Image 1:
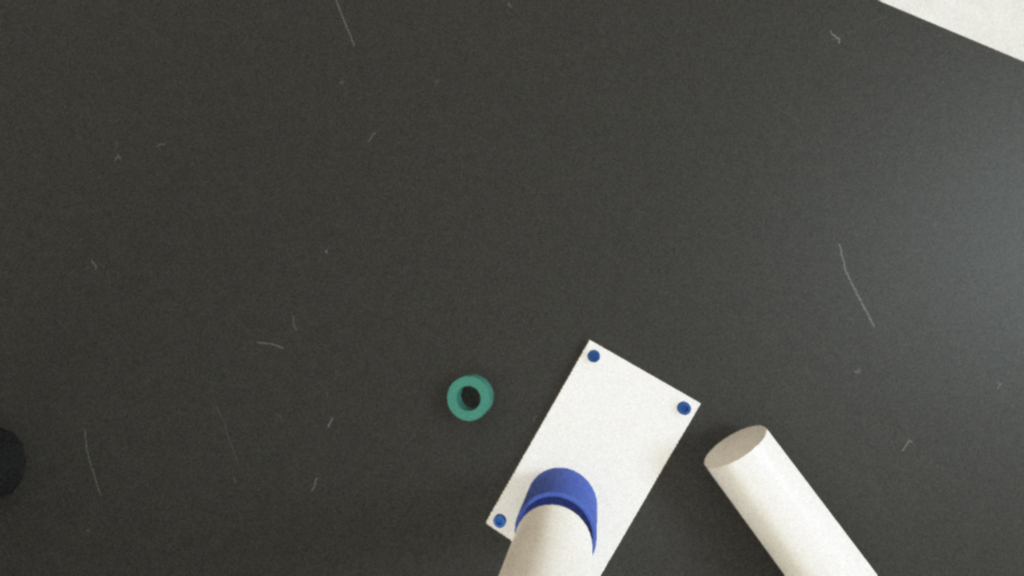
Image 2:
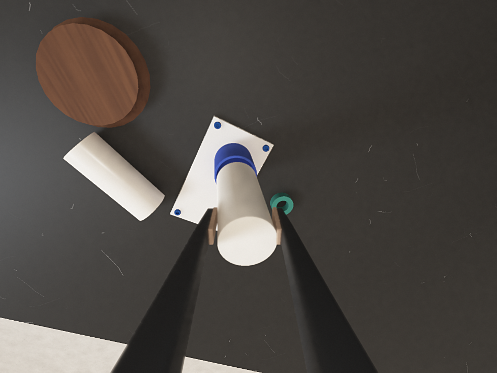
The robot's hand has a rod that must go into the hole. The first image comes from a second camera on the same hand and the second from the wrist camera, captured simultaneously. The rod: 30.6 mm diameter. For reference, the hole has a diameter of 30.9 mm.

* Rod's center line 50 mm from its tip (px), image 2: [243, 215]
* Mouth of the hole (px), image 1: [555, 534]
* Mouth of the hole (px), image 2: [235, 176]
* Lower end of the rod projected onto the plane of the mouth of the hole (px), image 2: [235, 176]

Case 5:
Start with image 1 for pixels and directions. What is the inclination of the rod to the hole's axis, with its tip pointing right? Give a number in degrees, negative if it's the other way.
0
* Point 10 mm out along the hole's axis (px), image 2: [236, 181]
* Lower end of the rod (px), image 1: [553, 544]
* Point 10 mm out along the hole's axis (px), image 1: [552, 545]
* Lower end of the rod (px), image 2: [236, 180]
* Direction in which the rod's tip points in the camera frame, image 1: [0.17, 0.05, 0.98]
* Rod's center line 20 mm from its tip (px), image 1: [547, 569]
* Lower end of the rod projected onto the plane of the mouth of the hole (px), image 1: [555, 534]
